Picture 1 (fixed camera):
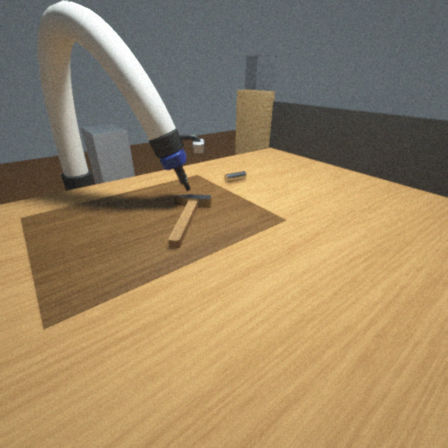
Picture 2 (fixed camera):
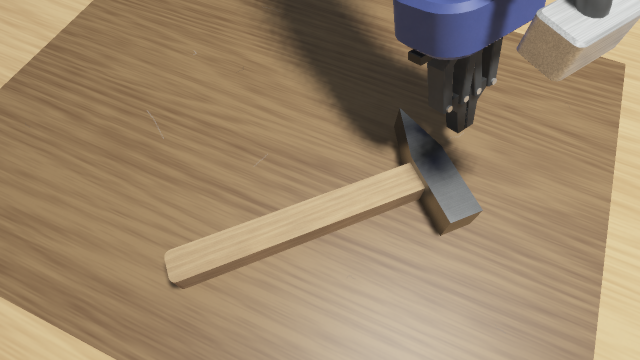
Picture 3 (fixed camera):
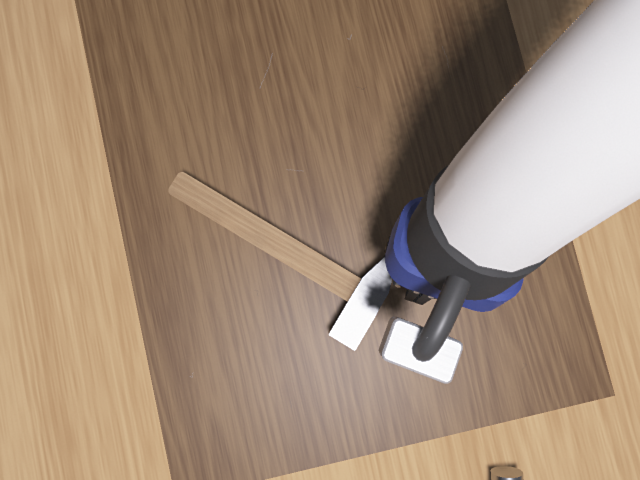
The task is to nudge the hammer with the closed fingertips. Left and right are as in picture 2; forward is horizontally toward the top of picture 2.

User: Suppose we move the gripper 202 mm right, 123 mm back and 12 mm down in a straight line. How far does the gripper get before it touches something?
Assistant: All the way
